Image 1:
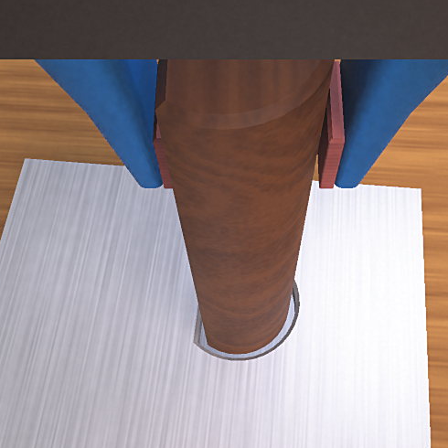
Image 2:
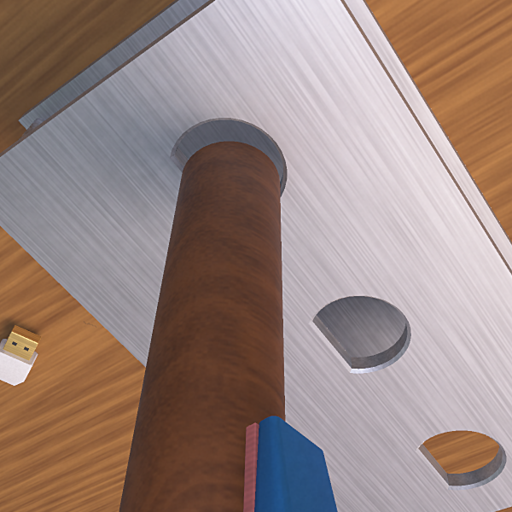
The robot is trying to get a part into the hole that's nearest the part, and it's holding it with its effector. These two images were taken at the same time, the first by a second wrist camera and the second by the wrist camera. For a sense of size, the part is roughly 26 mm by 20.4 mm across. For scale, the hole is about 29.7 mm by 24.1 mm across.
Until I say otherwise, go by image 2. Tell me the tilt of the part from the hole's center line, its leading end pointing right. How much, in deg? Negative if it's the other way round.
-4

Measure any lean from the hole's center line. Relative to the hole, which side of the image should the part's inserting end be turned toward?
Right

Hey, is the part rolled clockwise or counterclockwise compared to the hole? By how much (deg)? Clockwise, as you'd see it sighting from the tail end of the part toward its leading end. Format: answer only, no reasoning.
counterclockwise, 5°

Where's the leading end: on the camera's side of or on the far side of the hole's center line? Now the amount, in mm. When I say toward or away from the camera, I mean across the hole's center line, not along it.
far side, 1 mm

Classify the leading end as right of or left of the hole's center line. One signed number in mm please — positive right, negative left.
1

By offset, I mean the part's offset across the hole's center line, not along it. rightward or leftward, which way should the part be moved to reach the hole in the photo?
leftward

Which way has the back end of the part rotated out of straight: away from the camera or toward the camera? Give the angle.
Away from the camera, 3°

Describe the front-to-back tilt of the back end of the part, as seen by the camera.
Leaning away from the camera
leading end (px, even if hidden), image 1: [237, 303]
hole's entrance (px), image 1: [238, 300]
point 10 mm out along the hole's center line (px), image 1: [237, 285]
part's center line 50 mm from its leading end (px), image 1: [234, 232]
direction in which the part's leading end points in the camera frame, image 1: [0.00, 0.45, 0.89]
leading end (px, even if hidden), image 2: [230, 181]
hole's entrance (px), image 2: [227, 172]
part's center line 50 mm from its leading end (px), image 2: [219, 315]
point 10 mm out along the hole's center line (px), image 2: [223, 191]
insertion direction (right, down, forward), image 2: [0.09, -0.55, 0.83]
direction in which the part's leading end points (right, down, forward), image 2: [0.02, -0.61, 0.79]
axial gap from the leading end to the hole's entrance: 2 mm
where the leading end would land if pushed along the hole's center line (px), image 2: [231, 177]
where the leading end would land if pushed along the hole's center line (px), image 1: [237, 306]
